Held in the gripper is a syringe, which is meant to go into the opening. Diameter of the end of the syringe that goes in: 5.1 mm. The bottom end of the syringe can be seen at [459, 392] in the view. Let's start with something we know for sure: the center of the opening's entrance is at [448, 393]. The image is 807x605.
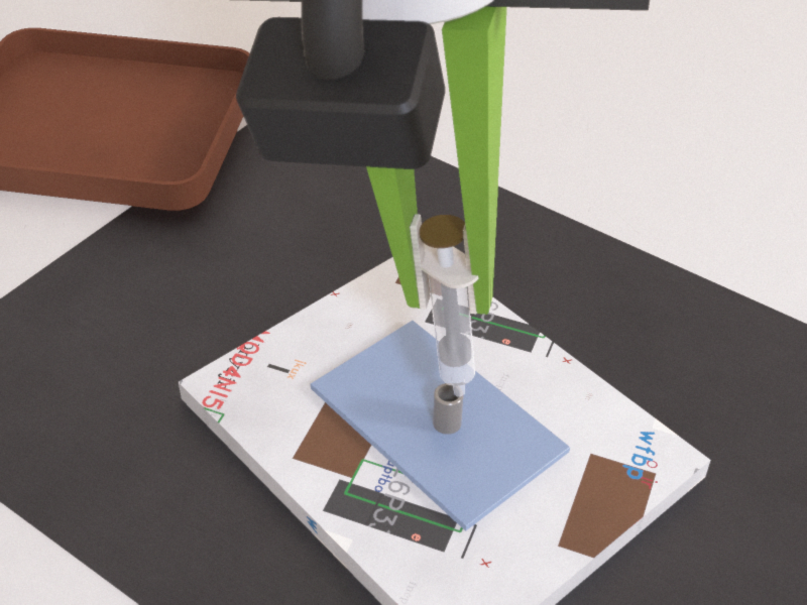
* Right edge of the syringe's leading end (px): [464, 392]
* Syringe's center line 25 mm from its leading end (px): [454, 348]
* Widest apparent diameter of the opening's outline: 22 px
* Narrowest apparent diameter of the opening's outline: 16 px
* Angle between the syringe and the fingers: 0 degrees
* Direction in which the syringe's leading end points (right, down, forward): [0.10, 0.73, 0.68]
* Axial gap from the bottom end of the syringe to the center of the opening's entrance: 14.8 mm
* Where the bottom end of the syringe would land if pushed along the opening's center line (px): [457, 417]
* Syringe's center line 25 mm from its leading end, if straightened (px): [462, 349]

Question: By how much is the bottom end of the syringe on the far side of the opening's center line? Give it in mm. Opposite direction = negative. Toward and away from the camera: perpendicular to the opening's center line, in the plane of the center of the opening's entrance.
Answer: -12.4

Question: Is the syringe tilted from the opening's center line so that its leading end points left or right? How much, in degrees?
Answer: 6 degrees right

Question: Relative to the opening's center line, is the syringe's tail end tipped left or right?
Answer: Left

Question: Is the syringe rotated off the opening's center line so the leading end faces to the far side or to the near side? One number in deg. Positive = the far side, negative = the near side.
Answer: -1
